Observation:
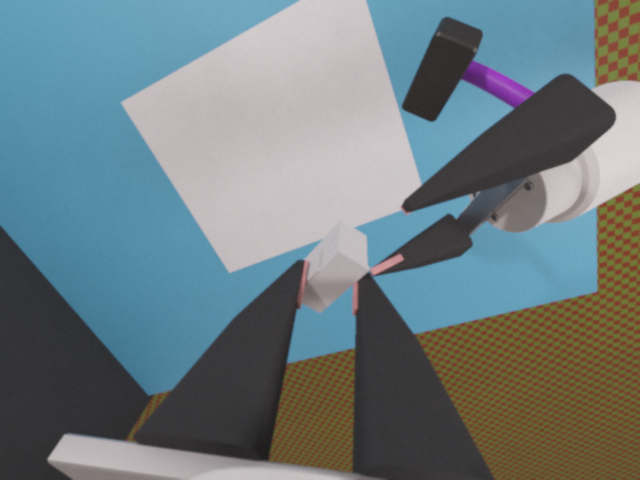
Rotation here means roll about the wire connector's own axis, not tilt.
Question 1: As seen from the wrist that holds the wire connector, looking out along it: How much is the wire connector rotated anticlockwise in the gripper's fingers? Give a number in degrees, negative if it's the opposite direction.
-31
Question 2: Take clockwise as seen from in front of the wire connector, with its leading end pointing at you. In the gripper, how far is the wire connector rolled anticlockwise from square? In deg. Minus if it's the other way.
31
